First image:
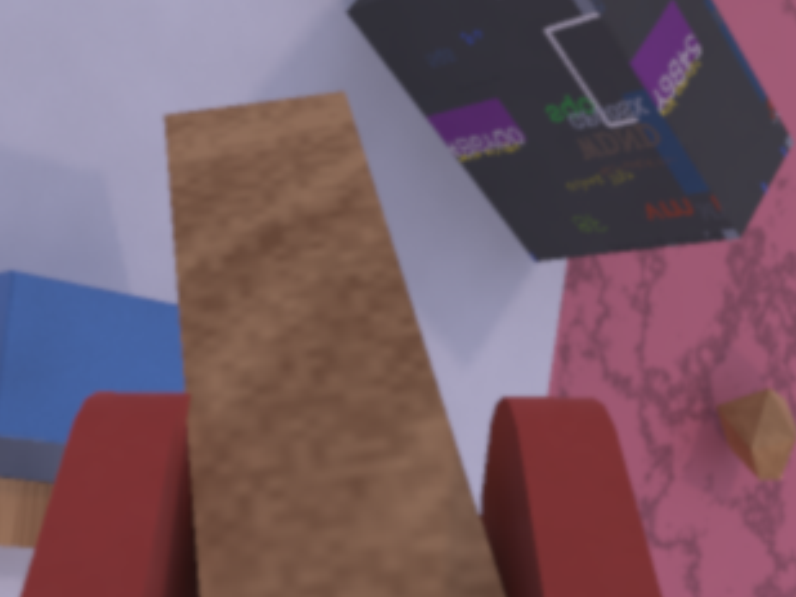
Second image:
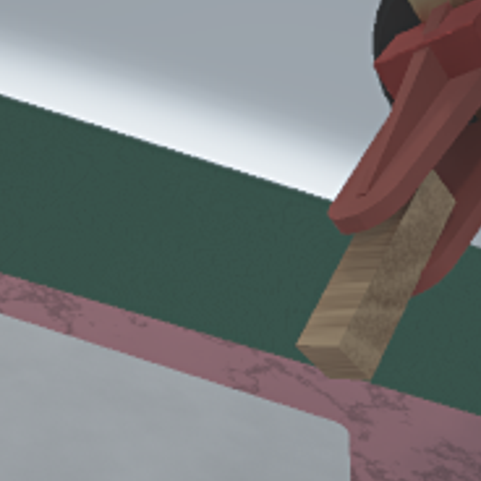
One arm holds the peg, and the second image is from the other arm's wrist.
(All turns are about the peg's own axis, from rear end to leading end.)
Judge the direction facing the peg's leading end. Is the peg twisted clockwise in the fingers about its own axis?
Yes

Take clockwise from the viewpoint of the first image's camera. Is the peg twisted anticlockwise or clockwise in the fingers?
Anticlockwise
